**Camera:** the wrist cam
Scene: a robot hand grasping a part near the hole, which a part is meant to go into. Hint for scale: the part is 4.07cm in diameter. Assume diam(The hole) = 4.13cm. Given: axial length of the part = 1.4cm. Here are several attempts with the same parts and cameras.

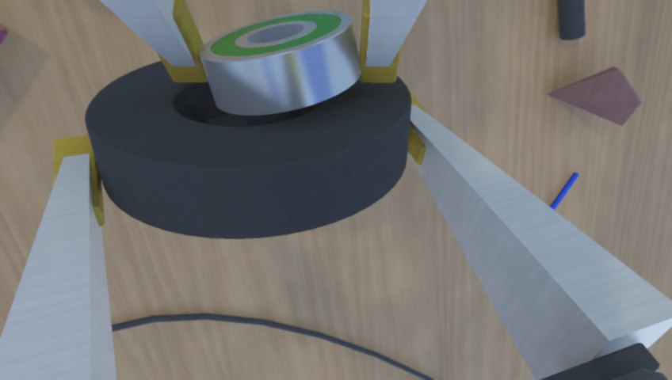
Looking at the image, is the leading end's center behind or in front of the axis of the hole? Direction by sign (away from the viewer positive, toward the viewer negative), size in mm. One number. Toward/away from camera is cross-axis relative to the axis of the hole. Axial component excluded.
-3.2
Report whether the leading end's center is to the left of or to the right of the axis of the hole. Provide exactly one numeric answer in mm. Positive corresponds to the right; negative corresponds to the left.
+10.7
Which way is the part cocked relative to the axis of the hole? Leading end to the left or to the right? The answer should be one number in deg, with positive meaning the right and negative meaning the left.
+10.2
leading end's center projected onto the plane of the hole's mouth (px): [288, 96]

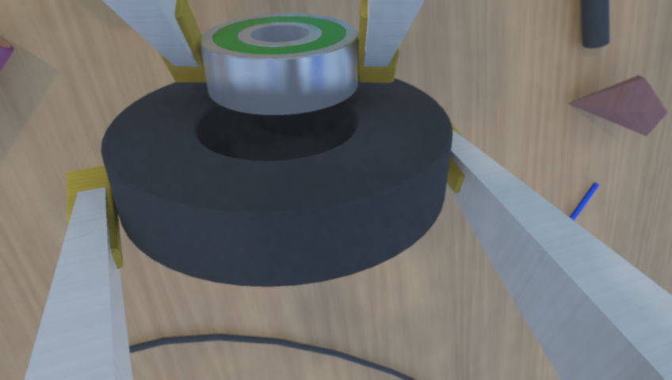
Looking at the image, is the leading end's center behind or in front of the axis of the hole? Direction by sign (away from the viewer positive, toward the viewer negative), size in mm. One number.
+11.9
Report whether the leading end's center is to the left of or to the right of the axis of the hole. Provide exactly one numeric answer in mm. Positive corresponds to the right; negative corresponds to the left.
+2.4
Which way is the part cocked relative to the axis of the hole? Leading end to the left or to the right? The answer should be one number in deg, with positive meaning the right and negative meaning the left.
+0.7
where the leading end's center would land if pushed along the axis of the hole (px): [285, 102]

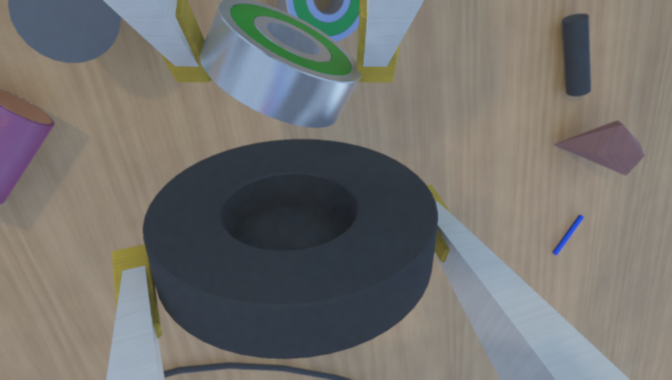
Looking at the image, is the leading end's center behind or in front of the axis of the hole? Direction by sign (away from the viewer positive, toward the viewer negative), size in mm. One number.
+4.7
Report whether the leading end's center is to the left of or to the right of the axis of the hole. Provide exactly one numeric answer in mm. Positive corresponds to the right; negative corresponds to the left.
-2.4
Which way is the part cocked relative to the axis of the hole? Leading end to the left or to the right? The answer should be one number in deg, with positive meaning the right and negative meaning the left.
-26.7
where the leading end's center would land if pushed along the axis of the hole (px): [281, 198]
